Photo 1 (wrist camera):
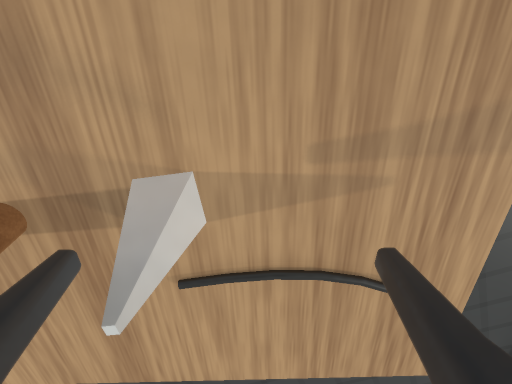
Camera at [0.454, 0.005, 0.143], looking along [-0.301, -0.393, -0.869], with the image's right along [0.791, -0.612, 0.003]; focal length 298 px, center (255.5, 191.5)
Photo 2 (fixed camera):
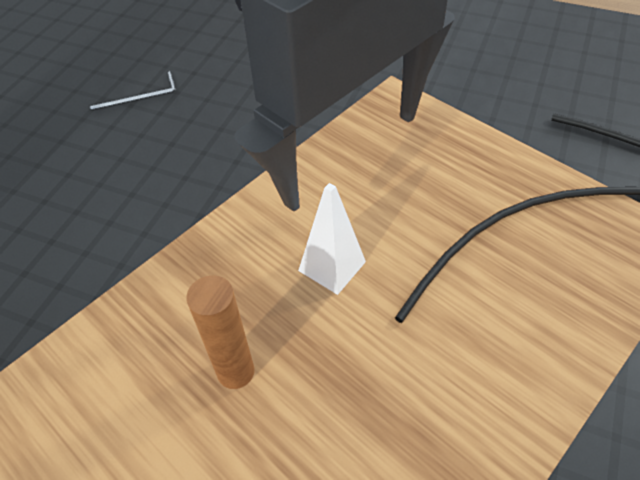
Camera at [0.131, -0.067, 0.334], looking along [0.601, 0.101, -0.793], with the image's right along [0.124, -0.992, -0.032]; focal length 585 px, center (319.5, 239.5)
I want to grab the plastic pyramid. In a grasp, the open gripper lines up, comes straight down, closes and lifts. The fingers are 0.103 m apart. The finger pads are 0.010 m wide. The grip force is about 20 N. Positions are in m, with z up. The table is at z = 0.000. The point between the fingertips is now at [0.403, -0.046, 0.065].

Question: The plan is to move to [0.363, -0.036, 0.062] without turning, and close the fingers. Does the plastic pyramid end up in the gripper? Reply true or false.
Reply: true
